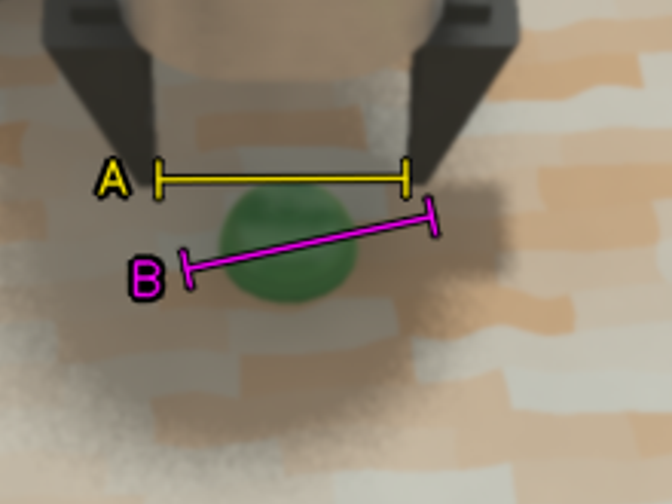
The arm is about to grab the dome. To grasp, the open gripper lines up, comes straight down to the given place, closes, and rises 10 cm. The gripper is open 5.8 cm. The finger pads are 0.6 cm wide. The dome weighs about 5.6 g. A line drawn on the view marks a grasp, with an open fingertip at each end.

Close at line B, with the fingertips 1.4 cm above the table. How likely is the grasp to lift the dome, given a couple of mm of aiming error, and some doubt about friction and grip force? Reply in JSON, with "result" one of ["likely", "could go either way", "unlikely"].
{"result": "unlikely"}
